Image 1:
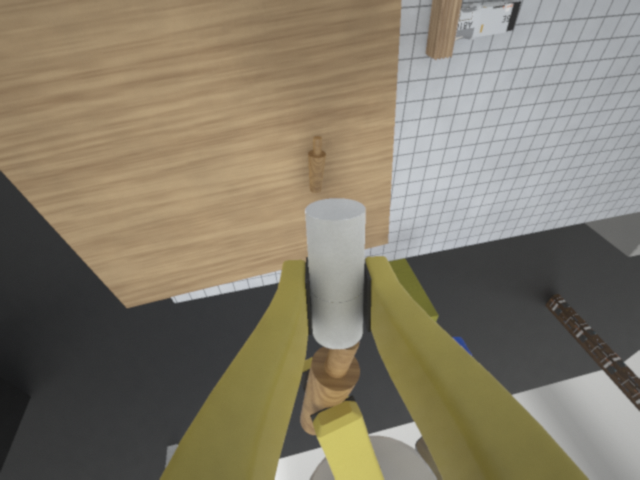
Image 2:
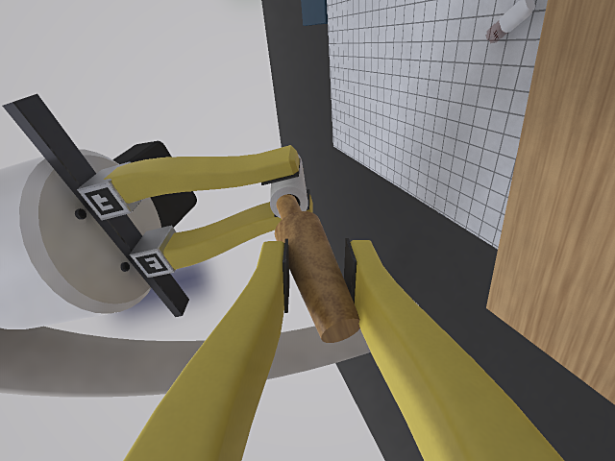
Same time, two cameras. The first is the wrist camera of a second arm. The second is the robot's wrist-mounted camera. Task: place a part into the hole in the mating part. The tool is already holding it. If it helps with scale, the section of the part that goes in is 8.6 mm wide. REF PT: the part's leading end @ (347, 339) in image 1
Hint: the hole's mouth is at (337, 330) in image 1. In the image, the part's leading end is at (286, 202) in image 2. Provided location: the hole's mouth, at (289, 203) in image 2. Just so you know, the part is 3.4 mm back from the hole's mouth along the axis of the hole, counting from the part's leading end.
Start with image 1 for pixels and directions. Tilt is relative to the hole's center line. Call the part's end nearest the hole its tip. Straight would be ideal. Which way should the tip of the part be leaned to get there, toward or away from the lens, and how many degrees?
Away from the lens, 10°
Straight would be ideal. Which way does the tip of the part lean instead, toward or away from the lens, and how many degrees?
Toward the lens, 10°
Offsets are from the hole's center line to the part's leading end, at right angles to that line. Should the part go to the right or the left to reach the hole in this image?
The left
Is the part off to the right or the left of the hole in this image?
The right
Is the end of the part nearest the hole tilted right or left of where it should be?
right
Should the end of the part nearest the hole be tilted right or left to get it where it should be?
left
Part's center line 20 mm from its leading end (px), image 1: (333, 371)
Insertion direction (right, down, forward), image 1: [-0.04, -0.89, -0.45]
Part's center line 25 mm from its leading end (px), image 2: (304, 245)
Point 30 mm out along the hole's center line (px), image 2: (291, 247)
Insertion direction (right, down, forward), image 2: [-0.07, -0.57, 0.82]
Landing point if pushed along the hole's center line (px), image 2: (285, 198)
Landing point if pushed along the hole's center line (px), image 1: (347, 331)
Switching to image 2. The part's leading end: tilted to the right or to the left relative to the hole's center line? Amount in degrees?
14 degrees left
